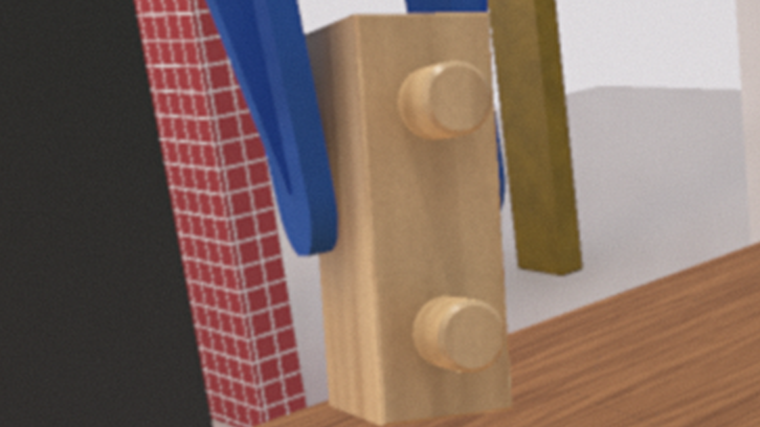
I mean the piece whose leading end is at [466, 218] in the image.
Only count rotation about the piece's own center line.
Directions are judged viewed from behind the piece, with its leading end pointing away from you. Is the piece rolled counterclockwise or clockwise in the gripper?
counterclockwise

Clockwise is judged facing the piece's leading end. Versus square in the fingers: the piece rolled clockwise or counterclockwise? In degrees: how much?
7° clockwise
